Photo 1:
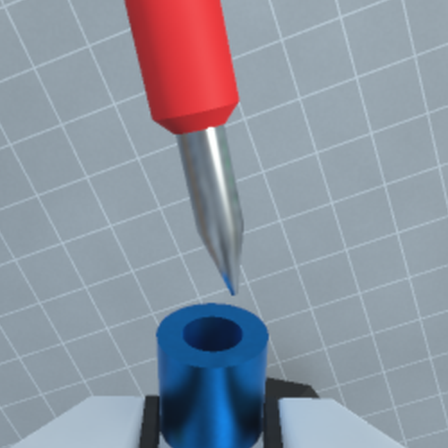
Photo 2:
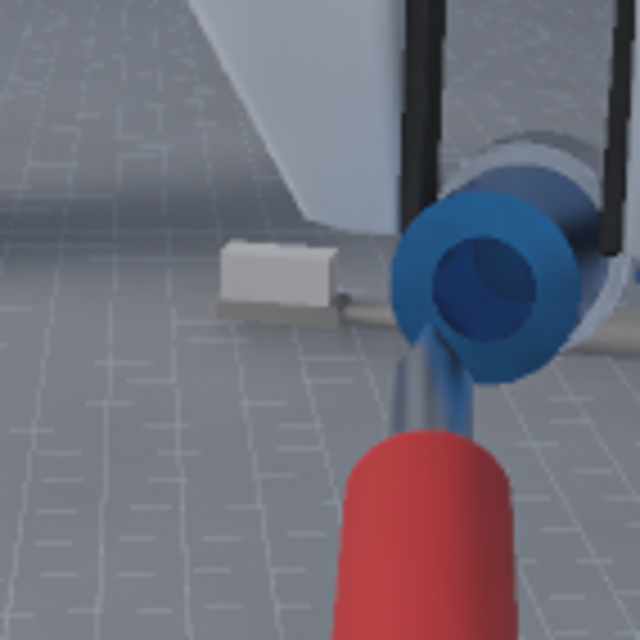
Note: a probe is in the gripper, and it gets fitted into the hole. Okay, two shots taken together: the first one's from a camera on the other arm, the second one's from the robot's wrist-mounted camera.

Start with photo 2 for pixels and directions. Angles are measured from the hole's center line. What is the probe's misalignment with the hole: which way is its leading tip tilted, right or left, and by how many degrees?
Left, 12 degrees
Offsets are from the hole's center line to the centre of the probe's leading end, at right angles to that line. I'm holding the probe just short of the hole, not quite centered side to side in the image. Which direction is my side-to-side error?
Leftward.
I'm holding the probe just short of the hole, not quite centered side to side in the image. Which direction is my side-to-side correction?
Rightward.
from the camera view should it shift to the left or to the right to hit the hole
to the right
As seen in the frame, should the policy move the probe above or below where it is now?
Above
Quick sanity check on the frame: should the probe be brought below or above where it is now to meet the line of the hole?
Above
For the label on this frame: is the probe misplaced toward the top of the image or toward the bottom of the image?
Bottom
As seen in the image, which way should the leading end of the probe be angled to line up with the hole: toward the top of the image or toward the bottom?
bottom
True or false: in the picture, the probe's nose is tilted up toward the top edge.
True
